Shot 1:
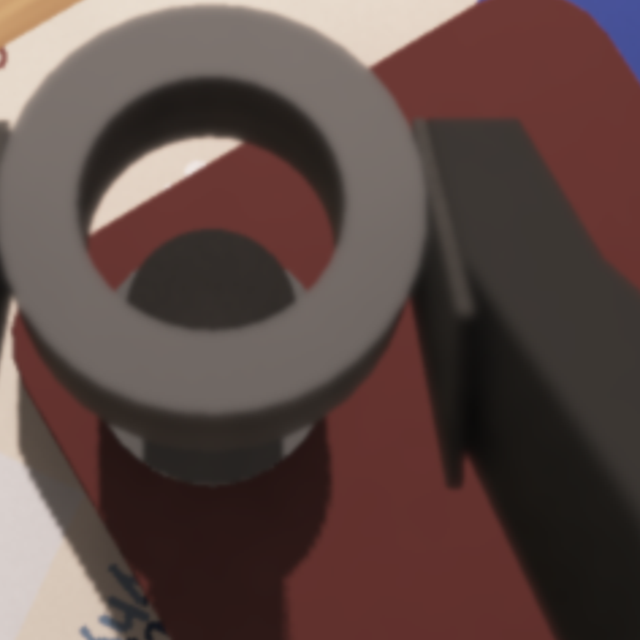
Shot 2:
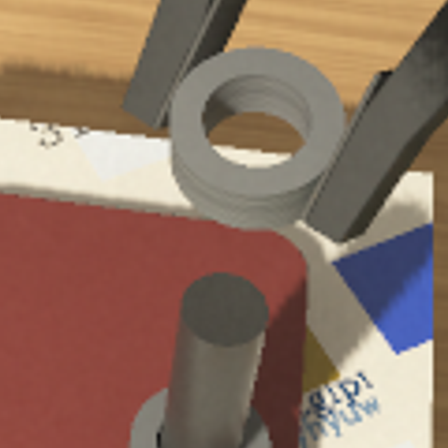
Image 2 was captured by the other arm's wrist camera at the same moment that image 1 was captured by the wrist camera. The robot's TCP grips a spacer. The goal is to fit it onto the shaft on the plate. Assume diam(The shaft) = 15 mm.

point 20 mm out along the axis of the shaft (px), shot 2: (237, 239)
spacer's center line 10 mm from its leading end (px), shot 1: (210, 204)
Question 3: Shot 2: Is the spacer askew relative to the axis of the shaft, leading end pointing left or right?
right
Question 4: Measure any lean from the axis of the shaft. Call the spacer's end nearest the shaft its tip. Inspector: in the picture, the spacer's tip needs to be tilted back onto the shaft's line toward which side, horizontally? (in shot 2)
Left
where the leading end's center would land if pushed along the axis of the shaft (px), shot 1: (211, 323)
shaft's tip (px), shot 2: (224, 309)
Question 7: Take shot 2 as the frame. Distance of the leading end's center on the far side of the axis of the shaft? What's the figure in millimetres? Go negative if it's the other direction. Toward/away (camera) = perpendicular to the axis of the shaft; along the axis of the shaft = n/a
+0.7
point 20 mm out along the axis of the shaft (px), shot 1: (211, 283)
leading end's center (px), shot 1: (211, 254)
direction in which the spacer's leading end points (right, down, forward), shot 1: [0.00, 0.35, 0.94]
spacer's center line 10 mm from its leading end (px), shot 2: (256, 121)
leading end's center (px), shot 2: (255, 156)
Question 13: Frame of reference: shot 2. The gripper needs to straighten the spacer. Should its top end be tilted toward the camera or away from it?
away
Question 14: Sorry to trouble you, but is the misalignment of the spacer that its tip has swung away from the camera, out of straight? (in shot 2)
Yes
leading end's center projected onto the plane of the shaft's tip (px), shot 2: (227, 306)
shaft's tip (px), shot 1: (211, 314)
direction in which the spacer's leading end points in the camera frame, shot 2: [0.07, 0.56, 0.83]
